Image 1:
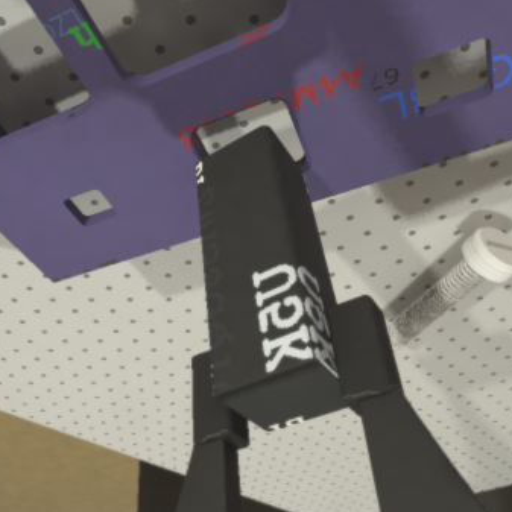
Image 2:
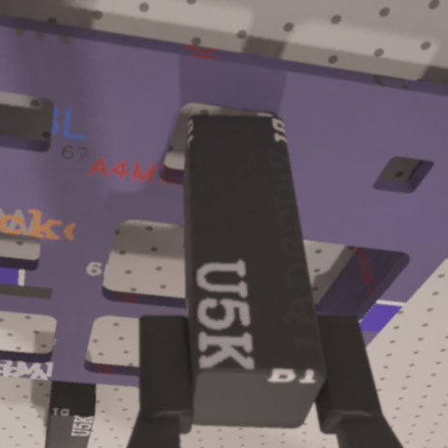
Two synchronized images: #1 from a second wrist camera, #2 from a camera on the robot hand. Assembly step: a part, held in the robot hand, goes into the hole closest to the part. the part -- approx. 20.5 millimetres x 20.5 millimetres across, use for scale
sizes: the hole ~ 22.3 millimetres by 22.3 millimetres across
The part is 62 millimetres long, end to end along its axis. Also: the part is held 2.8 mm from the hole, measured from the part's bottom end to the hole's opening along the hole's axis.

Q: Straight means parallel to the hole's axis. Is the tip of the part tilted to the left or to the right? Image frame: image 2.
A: The tip is tilted to the right.

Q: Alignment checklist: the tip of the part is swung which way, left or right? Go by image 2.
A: right

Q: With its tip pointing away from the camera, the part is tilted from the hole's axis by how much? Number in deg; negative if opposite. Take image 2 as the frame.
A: 1

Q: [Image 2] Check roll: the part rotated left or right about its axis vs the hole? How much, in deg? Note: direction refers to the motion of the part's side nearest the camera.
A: left, 10 degrees

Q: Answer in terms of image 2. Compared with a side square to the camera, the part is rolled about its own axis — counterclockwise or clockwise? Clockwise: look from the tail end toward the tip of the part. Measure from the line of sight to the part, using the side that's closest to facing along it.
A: clockwise

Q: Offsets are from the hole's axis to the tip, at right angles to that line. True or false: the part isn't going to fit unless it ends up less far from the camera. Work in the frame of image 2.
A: False

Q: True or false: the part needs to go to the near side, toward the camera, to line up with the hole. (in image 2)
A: False

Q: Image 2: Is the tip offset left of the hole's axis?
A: no

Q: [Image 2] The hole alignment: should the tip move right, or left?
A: left
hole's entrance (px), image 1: (252, 151)
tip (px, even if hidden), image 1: (250, 169)
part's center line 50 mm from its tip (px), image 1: (279, 343)
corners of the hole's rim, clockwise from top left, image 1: (191, 133), (282, 99), (309, 168), (226, 195)
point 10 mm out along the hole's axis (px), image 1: (255, 179)
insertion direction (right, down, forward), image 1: [0.00, -0.78, 0.62]
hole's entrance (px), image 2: (218, 150)
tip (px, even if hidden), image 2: (230, 150)
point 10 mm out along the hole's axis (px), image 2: (221, 180)
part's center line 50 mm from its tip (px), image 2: (247, 340)
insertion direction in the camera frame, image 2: [0.00, -0.78, 0.62]
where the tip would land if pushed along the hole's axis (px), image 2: (229, 141)
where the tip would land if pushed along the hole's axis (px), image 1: (249, 162)
